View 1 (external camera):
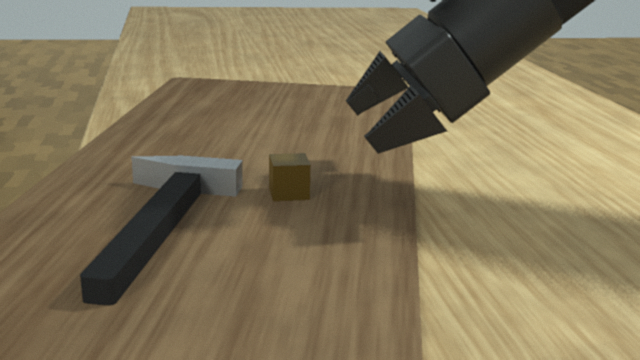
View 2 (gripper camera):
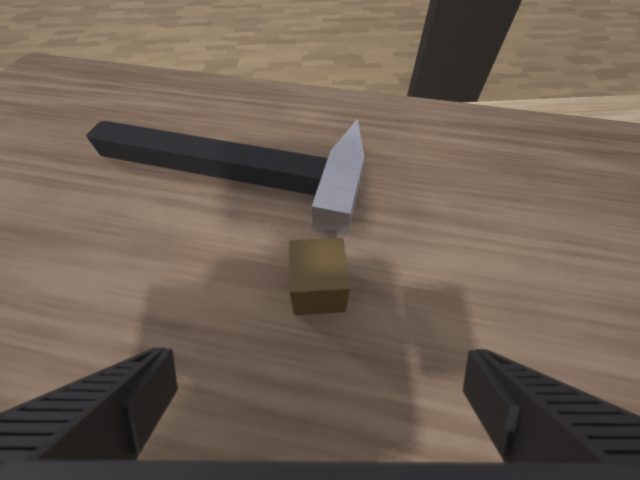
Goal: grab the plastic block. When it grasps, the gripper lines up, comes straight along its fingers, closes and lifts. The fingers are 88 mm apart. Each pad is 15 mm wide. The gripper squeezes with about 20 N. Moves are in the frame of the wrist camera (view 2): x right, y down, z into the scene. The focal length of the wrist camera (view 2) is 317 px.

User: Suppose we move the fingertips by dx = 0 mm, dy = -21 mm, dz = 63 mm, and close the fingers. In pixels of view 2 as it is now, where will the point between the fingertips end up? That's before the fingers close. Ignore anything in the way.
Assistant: (320, 276)

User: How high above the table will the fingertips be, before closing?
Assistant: 14 mm

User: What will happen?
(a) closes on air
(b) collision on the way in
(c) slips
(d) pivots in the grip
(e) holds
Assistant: e

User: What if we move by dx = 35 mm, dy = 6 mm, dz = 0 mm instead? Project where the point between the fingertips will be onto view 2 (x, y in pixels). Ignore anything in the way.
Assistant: (434, 389)

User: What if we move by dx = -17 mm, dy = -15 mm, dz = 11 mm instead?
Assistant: (271, 311)

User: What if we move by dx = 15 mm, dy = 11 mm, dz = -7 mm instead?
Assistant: (374, 419)

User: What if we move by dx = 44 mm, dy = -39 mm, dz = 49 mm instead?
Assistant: (415, 241)

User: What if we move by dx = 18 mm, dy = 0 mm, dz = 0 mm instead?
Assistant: (380, 369)

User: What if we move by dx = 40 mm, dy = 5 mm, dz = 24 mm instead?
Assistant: (425, 357)

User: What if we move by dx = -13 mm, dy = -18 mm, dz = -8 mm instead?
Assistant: (273, 315)
